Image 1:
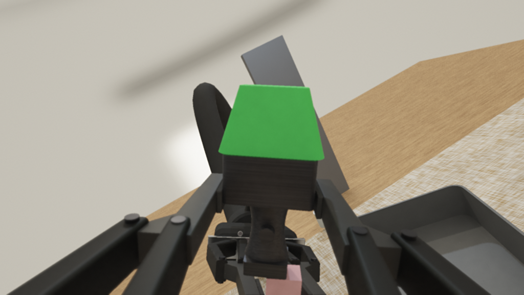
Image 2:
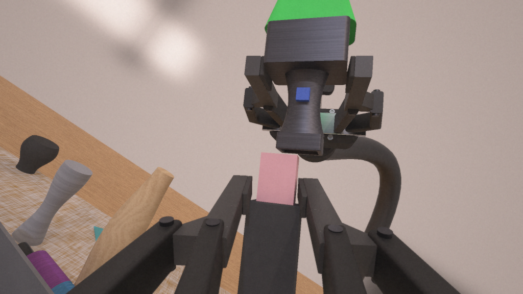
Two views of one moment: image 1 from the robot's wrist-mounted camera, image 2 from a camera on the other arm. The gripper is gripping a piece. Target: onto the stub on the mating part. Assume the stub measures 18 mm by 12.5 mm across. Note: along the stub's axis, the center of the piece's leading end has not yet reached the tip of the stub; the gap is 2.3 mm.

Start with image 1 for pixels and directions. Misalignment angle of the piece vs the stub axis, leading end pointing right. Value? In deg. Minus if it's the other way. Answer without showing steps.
0

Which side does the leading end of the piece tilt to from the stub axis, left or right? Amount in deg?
0 deg

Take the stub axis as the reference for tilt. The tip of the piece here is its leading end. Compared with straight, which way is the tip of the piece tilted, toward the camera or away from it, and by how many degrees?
Away from the camera, 2°

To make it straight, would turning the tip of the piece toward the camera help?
Yes

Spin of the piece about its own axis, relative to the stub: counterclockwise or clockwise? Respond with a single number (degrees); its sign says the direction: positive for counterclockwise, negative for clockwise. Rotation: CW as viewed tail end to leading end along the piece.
-4

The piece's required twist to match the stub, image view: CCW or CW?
CCW

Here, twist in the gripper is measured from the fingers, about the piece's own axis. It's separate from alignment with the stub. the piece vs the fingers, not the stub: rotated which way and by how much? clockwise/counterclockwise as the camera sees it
clockwise, 4°

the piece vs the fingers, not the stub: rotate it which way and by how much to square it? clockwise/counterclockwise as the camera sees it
counterclockwise, 4°

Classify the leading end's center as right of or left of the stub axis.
Left

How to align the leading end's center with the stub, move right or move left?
Right
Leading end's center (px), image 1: (266, 267)
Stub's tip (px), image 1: (283, 271)
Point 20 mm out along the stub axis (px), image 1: (285, 237)
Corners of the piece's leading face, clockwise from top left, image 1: (247, 255), (287, 259), (286, 280), (242, 275)
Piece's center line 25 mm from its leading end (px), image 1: (268, 224)
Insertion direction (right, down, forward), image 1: [-0.04, 0.97, 0.22]
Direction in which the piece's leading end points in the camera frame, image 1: [-0.04, 0.97, 0.25]
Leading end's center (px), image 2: (299, 152)
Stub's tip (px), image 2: (280, 155)
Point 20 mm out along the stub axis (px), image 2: (284, 117)
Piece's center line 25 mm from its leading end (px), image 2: (303, 104)
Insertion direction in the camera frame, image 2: [-0.10, 0.99, -0.12]
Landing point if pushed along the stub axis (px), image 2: (299, 156)
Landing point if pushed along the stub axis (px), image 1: (265, 270)
